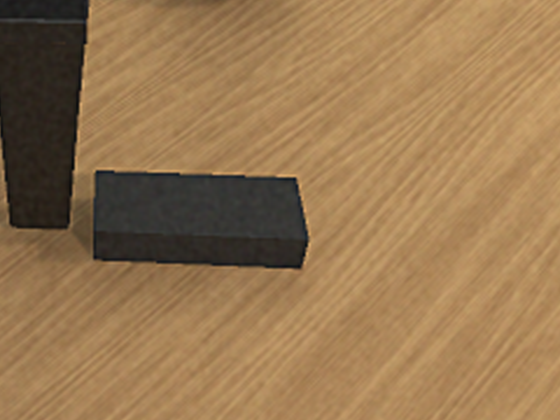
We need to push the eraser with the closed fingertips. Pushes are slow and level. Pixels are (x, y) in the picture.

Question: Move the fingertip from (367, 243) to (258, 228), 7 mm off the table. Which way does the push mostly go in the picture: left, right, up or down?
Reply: left

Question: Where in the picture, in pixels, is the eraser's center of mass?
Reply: (195, 218)

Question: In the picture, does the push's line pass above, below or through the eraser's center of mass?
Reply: Through it

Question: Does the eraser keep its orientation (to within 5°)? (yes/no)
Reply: yes
